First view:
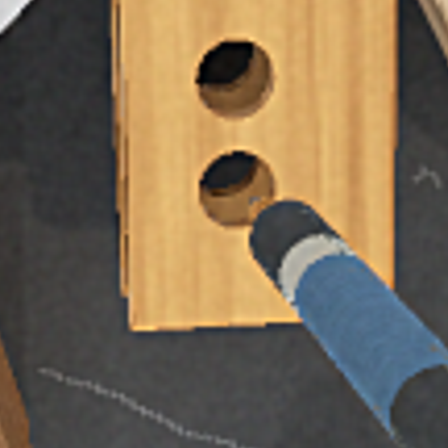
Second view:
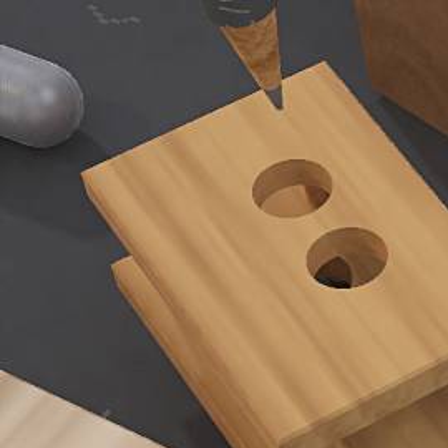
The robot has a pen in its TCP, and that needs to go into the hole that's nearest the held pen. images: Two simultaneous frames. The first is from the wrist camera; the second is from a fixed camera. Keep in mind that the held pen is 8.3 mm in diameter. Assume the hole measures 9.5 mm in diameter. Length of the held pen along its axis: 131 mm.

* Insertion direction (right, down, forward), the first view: [-0.04, -0.39, 0.92]
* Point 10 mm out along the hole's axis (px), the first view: [246, 209]
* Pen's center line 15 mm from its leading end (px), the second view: [246, 14]
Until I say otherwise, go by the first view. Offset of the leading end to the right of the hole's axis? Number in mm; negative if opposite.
0.1
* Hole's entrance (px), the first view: [237, 190]
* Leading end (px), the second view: [279, 107]
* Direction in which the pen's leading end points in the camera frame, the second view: [0.06, 0.56, 0.83]
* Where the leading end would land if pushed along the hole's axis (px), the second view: [301, 202]
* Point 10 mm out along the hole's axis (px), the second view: [278, 129]
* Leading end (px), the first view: [254, 199]
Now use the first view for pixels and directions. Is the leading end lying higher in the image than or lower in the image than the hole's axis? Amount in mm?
Higher, 2.6 mm
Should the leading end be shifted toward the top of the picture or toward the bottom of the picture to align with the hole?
Down
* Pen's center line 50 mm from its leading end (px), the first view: [362, 325]
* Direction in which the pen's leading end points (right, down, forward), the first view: [-0.13, -0.39, 0.91]
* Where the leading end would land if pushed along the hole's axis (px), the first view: [238, 168]
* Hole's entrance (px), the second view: [292, 188]
